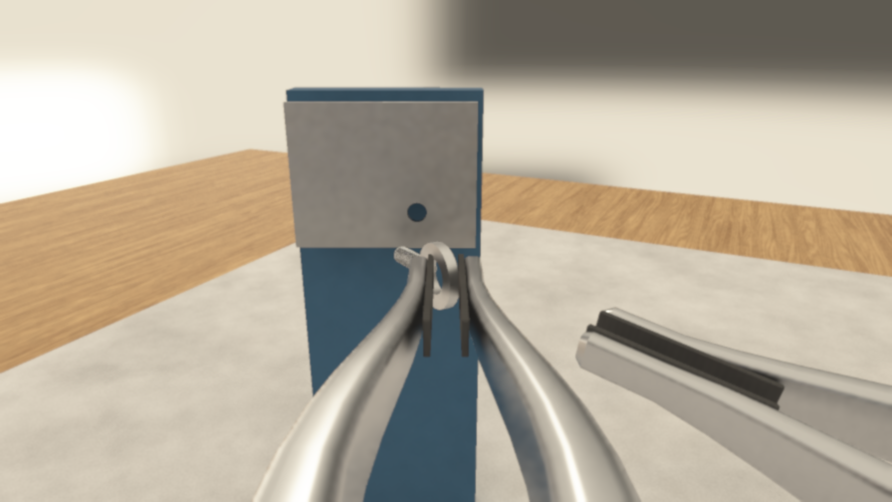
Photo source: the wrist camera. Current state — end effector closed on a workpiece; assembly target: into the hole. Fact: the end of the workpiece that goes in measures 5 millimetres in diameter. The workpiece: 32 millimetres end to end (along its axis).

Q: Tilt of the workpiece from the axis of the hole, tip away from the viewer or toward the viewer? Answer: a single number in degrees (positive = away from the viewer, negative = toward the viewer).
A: 11
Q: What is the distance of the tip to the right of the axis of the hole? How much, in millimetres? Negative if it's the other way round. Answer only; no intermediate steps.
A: -1.9
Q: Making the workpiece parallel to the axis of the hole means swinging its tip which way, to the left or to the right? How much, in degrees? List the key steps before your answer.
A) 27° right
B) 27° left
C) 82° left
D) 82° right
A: Tip at [401, 254]
30 mm back along its center line: [451, 282]
If it were straight, that would be at [391, 296]
The difference has a component of 55.4 px to the right
At about 4.02 px/mm, that's 55.4 / 4.02 = 13.8 mm
Its tail end leans asin(13.8 / 30) = 27° that way, so its tip points to the left
=> A
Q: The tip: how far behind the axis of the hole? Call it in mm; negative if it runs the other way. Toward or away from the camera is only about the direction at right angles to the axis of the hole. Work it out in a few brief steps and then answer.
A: Tip at [401, 254], hole at [417, 212]
Gap along the axis ≈ 8.5 mm
Pushed straight in, it lands at [403, 244]
Its miss has a component of 34.2 px away from the viewer
Scale that way ≈ 3.13 px/mm
Offset = 34.2 / 3.13 = 10.9 mm
=> 10.9
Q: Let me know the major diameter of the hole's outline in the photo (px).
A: 20 px
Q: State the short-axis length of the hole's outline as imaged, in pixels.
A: 19 px
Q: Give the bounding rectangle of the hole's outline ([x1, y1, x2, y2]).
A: [407, 202, 426, 222]
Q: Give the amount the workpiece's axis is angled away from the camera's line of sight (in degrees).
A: 29°
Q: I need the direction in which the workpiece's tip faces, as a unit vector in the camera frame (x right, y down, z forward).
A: [-0.48, -0.23, 0.85]
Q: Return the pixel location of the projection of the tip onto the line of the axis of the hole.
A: [415, 220]
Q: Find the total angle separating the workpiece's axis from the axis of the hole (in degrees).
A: 29°
